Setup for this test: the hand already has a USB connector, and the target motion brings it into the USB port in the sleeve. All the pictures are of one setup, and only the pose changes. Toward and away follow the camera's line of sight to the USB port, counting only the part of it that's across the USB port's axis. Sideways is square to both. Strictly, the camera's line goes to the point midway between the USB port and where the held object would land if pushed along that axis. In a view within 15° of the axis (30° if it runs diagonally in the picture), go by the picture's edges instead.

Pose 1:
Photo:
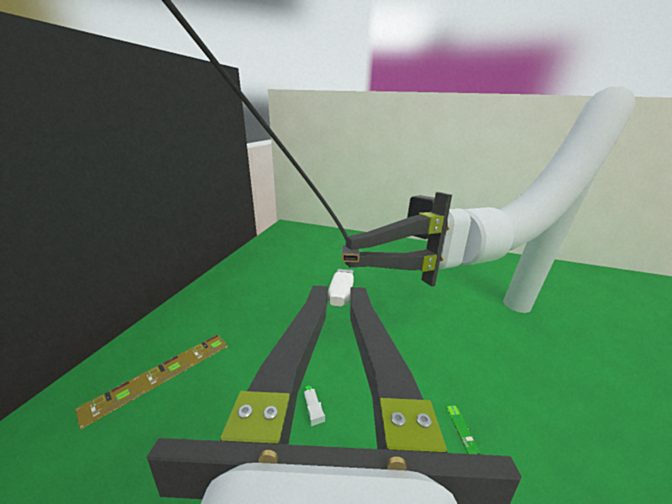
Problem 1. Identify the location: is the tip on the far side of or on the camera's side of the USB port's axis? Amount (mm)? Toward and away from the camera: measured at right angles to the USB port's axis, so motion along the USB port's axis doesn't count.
0.5 mm to the camera's side

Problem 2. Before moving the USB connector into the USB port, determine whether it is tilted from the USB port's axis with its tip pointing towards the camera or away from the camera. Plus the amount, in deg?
3° away

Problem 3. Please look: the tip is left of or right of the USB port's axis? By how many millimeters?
4.4 mm left
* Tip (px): (345, 272)

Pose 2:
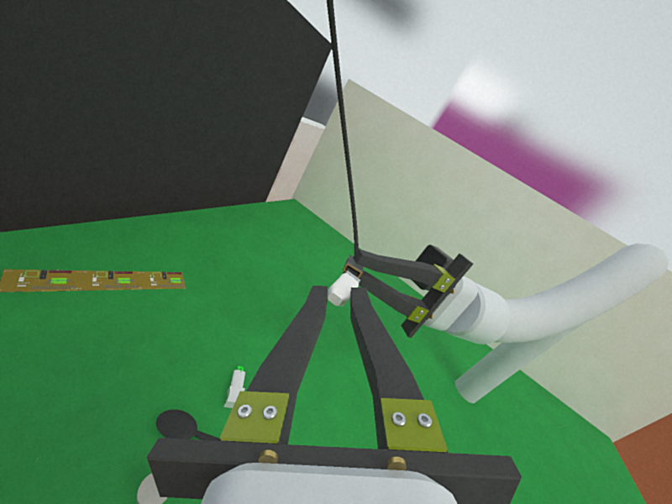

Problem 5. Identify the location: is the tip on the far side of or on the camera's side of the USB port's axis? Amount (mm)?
0.9 mm to the camera's side

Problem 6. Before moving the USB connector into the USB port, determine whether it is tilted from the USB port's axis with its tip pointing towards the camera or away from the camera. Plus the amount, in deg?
3° away

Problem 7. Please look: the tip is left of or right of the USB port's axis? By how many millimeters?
1.3 mm right
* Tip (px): (352, 277)

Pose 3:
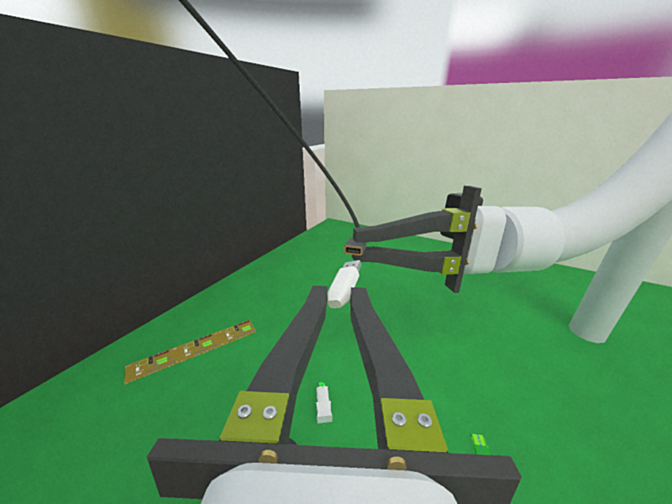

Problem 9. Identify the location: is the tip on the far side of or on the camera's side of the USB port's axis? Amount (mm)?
0.5 mm to the far side

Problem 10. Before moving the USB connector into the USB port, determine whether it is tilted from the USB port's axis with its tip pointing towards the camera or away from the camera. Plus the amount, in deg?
12° towards

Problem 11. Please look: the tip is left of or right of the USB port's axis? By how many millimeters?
5.2 mm right
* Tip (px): (353, 263)

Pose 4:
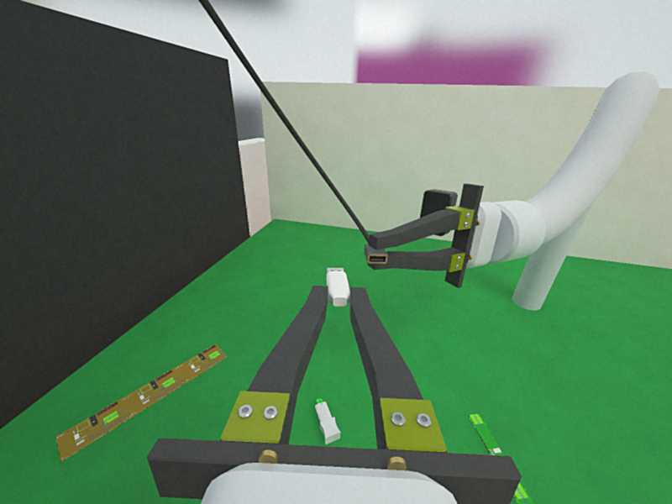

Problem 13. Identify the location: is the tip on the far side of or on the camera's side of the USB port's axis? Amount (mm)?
2.2 mm to the far side

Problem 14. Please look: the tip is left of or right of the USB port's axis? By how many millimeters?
33.1 mm left
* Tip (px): (335, 270)

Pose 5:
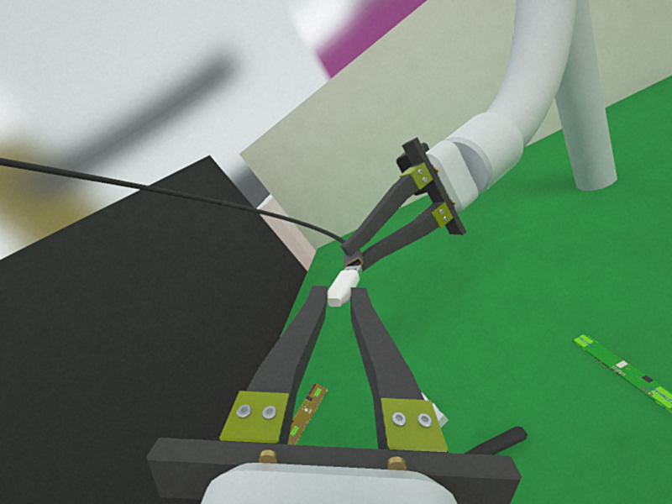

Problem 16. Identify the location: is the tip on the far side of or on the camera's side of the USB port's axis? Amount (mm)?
2.5 mm to the camera's side

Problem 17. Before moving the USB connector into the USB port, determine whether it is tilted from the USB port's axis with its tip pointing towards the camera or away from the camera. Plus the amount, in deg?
2° towards

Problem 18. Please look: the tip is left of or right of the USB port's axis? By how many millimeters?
0.4 mm right
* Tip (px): (354, 268)

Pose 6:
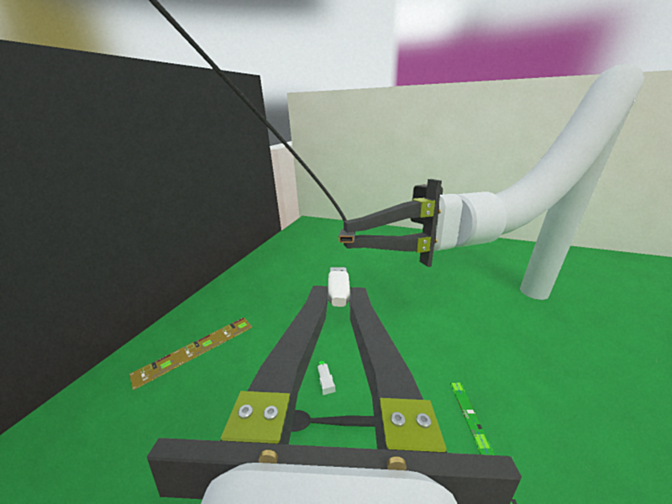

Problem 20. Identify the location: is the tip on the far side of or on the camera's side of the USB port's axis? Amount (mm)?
1.7 mm to the far side

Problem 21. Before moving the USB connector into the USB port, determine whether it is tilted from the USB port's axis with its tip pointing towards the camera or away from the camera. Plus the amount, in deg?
2° away
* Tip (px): (338, 270)

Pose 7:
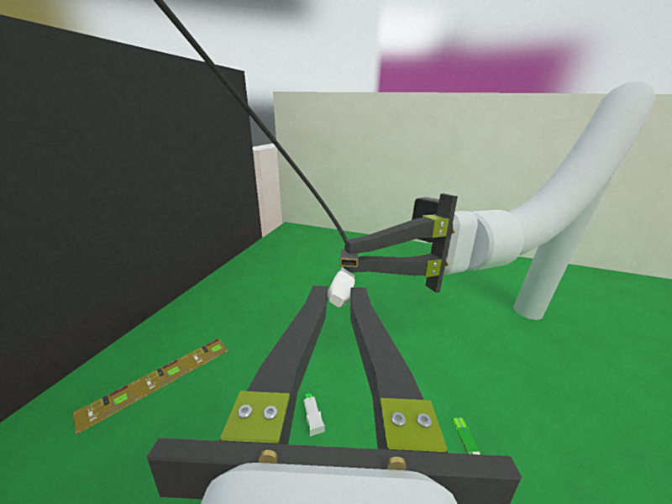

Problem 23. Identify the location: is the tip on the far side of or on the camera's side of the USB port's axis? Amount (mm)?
1.8 mm to the far side

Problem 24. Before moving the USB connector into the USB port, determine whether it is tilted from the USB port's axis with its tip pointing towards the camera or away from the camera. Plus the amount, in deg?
4° away

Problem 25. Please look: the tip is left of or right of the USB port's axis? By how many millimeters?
1.1 mm left
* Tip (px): (347, 273)

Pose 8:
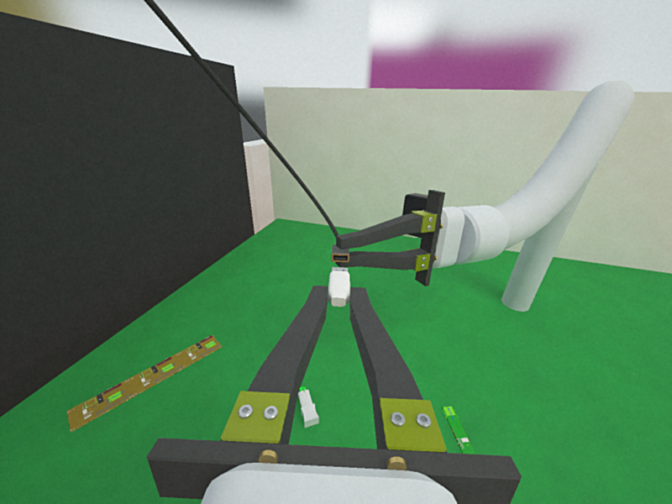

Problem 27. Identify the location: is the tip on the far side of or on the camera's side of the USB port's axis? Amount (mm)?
0.0 mm

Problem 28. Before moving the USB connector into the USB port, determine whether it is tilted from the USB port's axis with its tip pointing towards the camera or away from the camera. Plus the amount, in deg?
0°

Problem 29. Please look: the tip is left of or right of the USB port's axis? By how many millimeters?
0.0 mm
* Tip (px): (339, 270)
